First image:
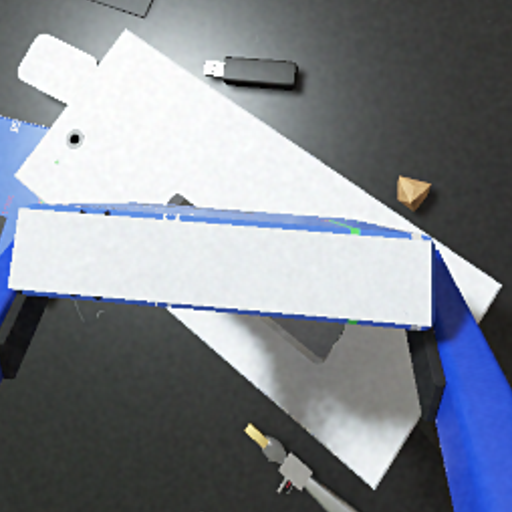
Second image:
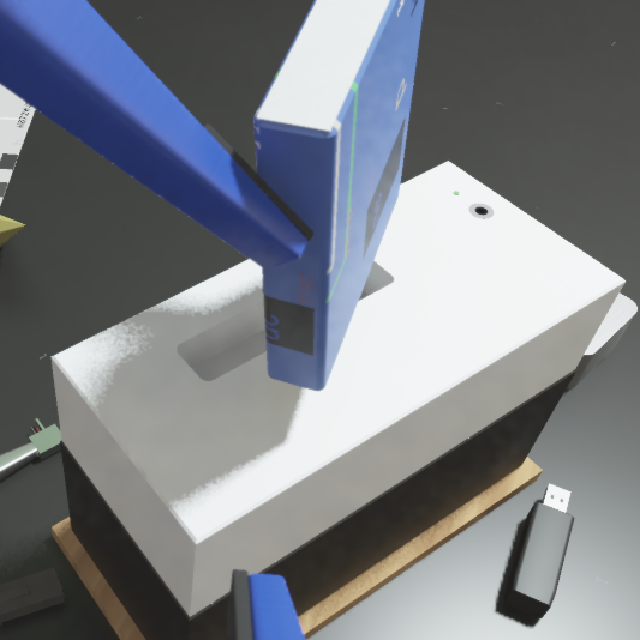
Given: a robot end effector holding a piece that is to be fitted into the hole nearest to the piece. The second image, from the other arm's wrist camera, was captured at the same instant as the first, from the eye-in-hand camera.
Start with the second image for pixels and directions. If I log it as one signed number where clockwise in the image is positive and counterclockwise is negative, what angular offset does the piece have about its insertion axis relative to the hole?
-32°
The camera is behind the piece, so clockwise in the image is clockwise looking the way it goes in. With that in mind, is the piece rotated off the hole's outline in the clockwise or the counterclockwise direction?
It's rotated off in the counterclockwise direction.
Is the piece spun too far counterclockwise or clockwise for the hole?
Counterclockwise
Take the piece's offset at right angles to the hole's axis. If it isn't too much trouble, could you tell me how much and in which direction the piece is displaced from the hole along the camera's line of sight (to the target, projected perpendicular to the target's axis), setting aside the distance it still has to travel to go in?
4.2 mm toward the camera
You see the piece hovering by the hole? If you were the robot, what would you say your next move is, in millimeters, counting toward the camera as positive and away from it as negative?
-4.2 mm
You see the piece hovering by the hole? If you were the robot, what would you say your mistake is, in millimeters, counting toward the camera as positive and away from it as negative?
+4.2 mm
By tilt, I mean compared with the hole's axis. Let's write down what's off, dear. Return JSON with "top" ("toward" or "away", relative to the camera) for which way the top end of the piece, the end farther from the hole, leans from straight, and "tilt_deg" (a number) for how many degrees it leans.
{"top": "toward", "tilt_deg": 8}
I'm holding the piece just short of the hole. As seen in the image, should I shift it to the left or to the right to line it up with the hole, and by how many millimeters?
To the left, 11.7 mm
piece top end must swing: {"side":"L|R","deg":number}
{"side":"R","deg":6}
